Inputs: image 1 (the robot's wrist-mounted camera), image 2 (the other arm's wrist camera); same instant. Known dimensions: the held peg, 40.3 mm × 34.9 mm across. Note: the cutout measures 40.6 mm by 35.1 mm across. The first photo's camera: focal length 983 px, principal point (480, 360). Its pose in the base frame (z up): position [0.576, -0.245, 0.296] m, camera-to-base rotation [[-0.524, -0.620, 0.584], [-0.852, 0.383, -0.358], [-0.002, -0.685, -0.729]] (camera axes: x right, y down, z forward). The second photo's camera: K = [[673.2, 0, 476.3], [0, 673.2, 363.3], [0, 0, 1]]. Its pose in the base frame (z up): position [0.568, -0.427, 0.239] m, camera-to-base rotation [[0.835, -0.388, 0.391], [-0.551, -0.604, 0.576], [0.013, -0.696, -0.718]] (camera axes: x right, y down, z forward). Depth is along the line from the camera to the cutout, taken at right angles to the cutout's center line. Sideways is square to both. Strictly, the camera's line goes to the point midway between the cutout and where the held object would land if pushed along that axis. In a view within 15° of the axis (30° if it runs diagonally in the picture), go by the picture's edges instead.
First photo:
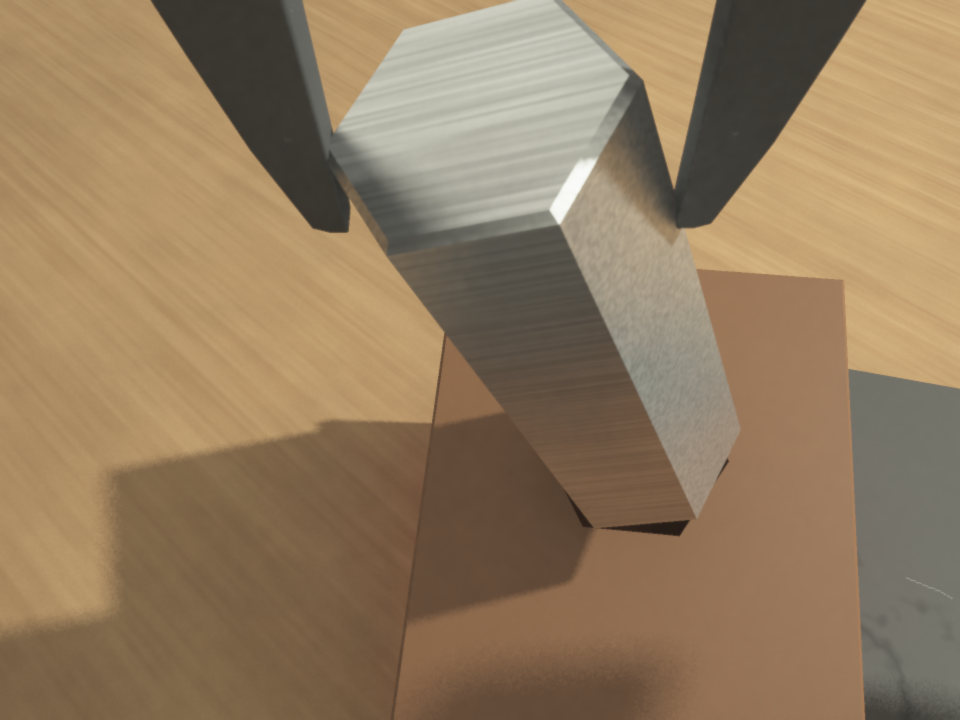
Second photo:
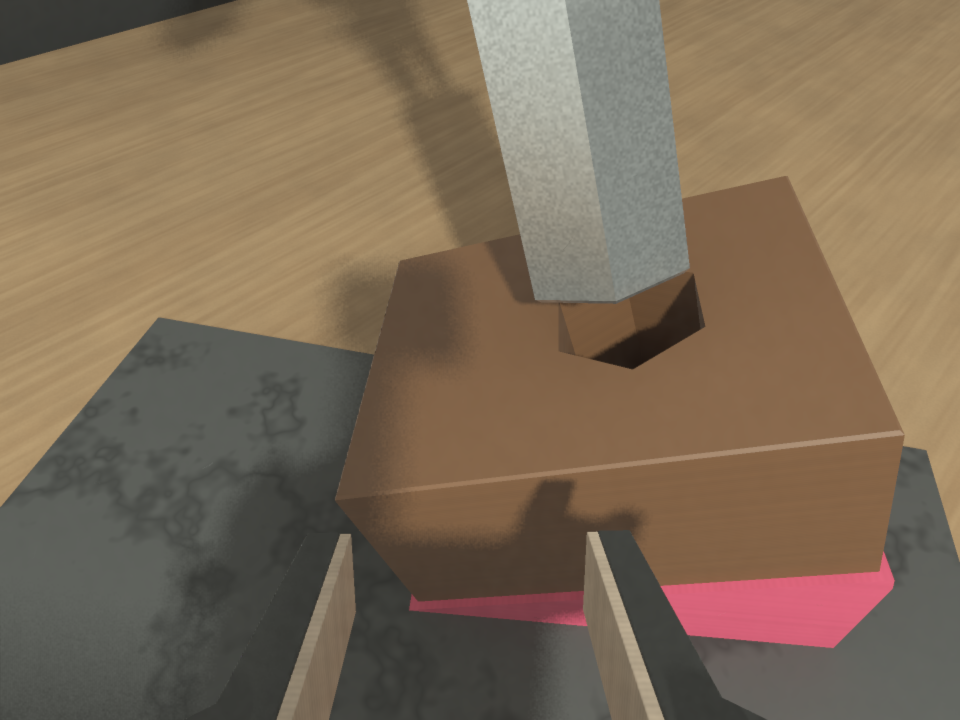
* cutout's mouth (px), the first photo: (634, 452)
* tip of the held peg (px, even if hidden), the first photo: (640, 443)
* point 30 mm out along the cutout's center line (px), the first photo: (651, 400)
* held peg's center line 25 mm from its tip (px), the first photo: (614, 392)
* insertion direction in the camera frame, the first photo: [0.04, 0.41, 0.91]
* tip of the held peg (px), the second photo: (607, 273)
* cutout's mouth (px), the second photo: (626, 311)
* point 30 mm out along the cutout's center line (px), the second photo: (604, 212)
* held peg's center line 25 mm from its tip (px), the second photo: (589, 170)
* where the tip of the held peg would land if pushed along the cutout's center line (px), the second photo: (616, 313)
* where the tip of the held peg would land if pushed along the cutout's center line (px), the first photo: (634, 463)
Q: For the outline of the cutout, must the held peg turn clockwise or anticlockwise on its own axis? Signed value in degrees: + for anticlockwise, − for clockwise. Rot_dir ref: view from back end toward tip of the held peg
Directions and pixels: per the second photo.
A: -6
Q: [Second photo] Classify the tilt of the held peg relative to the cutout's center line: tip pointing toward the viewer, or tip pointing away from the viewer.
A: toward
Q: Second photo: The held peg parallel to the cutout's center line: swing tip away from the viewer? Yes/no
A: yes
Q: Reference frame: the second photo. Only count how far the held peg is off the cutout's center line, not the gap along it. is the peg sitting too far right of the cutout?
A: no
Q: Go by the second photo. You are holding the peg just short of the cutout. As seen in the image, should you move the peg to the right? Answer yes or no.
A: Yes
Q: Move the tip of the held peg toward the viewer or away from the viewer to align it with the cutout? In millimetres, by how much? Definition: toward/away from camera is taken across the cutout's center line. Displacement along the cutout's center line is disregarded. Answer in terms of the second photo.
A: 0.2 mm toward
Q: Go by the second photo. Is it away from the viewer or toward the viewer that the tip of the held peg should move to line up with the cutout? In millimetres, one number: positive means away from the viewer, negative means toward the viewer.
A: -0.2
